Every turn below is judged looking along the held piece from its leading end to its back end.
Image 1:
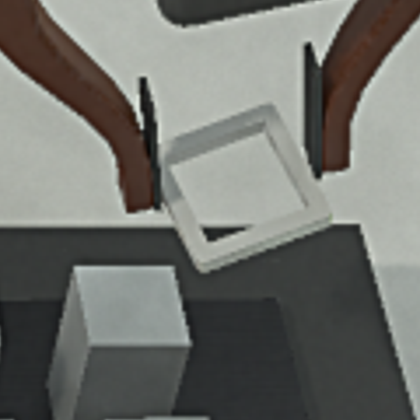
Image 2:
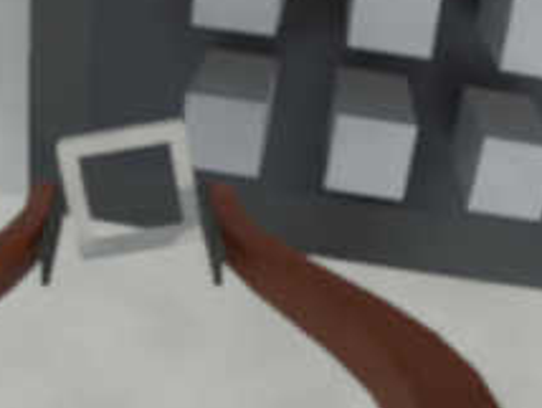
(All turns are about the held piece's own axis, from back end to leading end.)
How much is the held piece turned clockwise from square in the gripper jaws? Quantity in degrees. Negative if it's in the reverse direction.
10
